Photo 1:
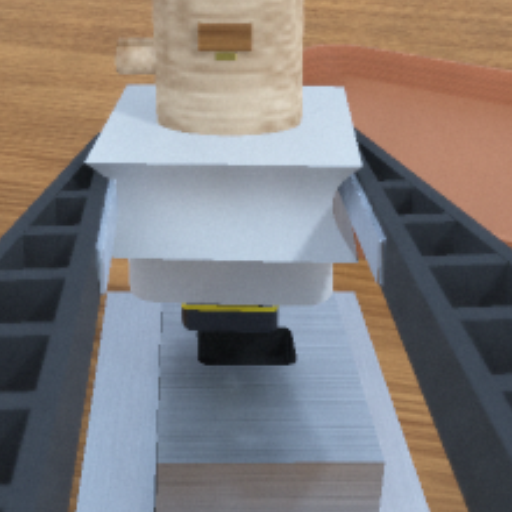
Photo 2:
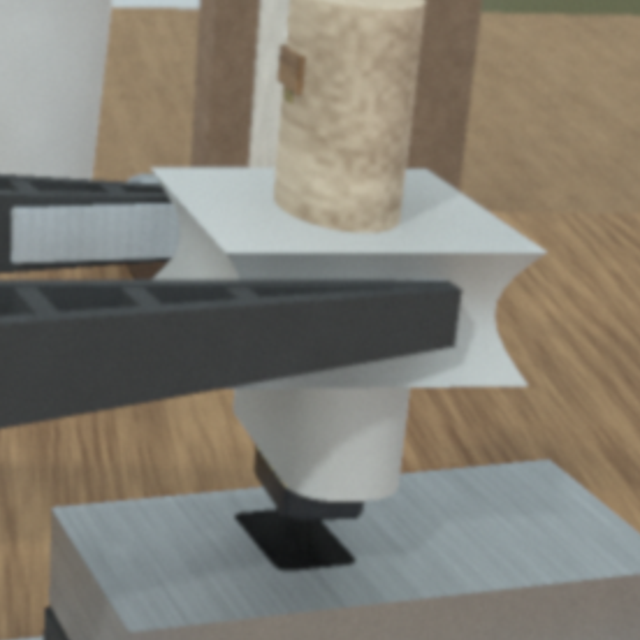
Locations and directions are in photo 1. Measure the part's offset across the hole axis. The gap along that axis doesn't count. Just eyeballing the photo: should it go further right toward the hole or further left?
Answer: It should go further right.

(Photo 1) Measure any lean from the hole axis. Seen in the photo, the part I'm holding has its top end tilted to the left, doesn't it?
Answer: Yes

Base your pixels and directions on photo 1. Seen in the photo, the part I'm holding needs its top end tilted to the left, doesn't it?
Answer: No

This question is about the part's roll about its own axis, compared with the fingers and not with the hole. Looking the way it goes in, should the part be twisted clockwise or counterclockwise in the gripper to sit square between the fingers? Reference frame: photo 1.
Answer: It should be twisted counterclockwise in the gripper.

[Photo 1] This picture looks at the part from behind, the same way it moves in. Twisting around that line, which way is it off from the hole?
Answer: Clockwise.

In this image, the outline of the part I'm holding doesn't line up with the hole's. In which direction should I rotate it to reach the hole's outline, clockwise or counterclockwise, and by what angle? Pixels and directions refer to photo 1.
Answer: Counterclockwise, 6°.

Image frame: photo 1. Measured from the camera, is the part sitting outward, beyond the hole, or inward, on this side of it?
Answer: Outward

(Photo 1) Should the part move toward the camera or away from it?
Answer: toward
